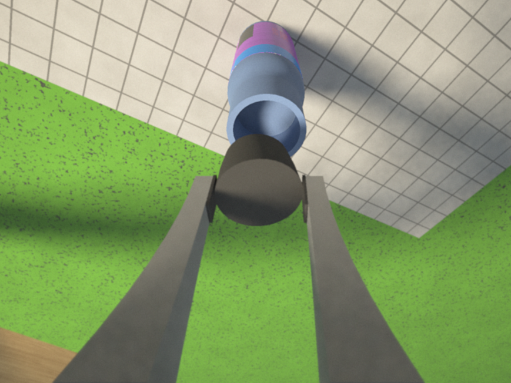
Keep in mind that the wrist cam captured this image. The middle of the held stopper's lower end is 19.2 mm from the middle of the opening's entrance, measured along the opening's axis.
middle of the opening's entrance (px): [266, 131]
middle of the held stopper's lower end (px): [256, 161]
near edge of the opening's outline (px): [267, 100]
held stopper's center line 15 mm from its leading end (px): [258, 183]
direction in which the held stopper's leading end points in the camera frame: [-0.10, -0.60, 0.79]
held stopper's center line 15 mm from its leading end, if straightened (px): [256, 183]
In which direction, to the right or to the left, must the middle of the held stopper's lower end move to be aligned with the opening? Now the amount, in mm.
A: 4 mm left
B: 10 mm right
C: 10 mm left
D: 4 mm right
D
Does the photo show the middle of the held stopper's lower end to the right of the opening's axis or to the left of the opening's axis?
left
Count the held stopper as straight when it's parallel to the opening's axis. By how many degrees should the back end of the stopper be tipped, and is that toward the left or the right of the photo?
4°, toward the left.
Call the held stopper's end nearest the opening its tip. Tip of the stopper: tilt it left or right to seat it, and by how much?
Right by 4°
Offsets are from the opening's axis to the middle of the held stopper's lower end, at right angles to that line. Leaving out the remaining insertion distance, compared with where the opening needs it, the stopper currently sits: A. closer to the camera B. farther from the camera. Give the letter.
B
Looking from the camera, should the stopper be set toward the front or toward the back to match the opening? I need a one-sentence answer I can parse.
It should be set toward the front.
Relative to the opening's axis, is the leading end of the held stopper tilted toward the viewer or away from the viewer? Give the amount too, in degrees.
1 degree away
